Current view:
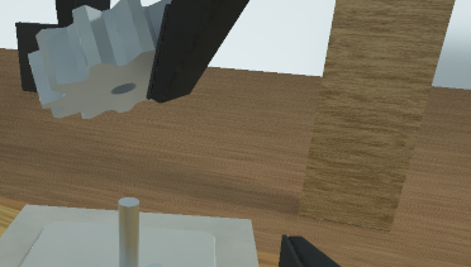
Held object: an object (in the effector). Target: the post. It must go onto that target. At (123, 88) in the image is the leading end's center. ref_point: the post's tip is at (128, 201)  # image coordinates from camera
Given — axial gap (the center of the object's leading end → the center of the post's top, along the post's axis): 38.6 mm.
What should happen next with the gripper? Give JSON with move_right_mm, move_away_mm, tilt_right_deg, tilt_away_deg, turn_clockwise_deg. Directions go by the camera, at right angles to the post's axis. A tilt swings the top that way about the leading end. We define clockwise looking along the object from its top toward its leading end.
{"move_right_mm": 1.4, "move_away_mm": -1.3, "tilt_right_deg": 16, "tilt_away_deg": -31, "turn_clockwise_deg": 0}
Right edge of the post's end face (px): (139, 201)
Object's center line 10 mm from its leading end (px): (114, 58)
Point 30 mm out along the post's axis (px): (128, 117)
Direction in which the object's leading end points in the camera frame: [0.28, 0.96, -0.07]
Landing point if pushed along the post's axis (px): (124, 200)
